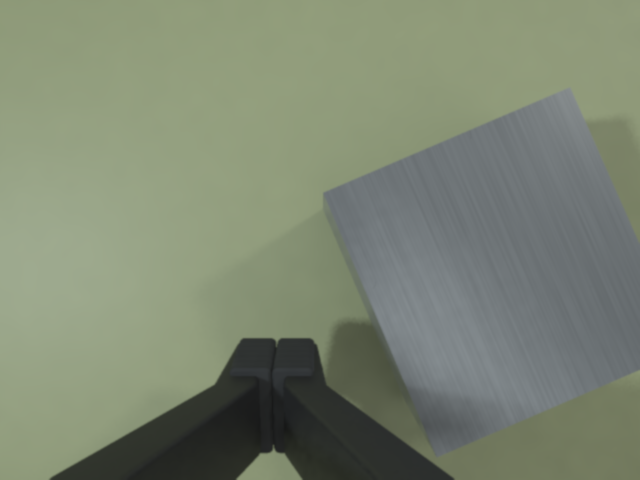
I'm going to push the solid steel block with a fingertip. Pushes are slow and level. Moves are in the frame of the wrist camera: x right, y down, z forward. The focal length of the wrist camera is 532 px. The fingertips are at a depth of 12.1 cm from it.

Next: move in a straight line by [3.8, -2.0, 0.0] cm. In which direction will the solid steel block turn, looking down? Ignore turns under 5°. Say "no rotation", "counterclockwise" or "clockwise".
no rotation
